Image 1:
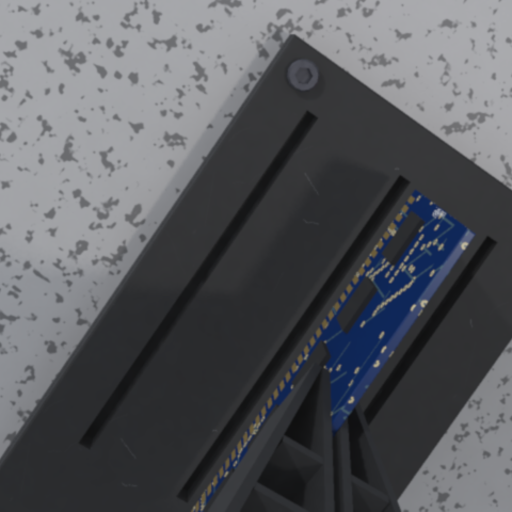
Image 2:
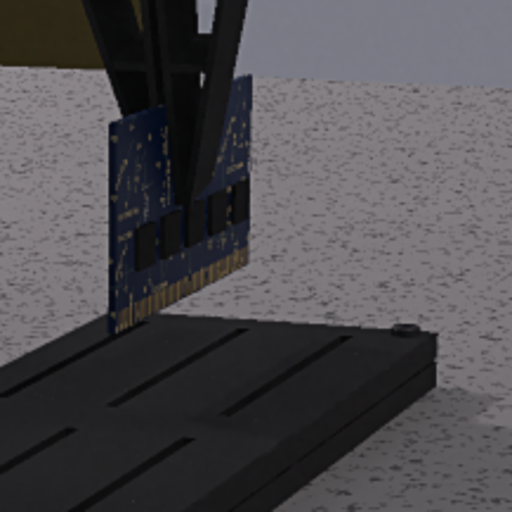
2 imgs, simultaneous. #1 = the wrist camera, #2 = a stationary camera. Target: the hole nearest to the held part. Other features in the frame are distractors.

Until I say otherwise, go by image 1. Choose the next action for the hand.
It's lined up and straight, so push it straight in.
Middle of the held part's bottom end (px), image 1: [299, 362]
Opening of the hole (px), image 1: [292, 340]
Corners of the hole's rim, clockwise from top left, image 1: [397, 177], [408, 185], [189, 500], [178, 493]
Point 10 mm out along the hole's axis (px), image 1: [297, 356]
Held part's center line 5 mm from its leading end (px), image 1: [302, 370]
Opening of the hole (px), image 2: [180, 365]
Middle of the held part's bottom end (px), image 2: [182, 297]
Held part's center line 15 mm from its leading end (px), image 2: [183, 220]
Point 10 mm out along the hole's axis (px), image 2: [181, 314]
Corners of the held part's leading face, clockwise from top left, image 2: [111, 332], [238, 265], [246, 266], [119, 333]
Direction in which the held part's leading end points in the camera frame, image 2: [0.01, 0.93, 0.36]
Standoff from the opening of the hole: 13 mm
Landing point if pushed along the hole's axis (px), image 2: [181, 365]
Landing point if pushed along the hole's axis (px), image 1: [292, 340]
